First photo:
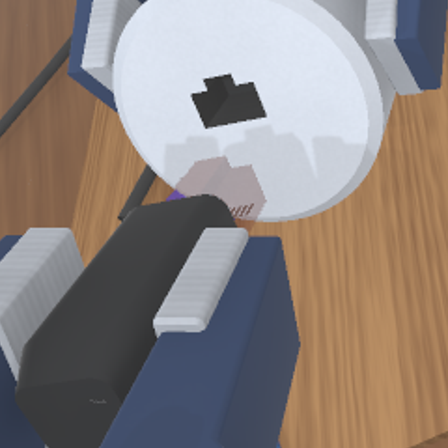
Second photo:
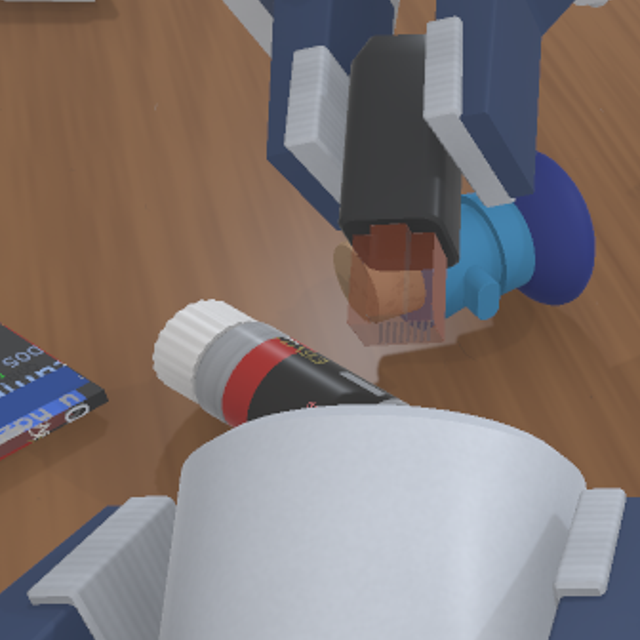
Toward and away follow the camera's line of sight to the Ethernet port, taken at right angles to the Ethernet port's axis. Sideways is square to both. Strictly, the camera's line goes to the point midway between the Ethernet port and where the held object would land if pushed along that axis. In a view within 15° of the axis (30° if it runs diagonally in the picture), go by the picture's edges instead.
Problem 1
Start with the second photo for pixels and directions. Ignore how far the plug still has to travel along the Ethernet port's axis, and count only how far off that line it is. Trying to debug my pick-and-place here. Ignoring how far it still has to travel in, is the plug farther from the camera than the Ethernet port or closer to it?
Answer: Farther

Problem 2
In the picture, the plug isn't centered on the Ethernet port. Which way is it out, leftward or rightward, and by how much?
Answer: Leftward, 3 mm

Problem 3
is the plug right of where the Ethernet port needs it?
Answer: no
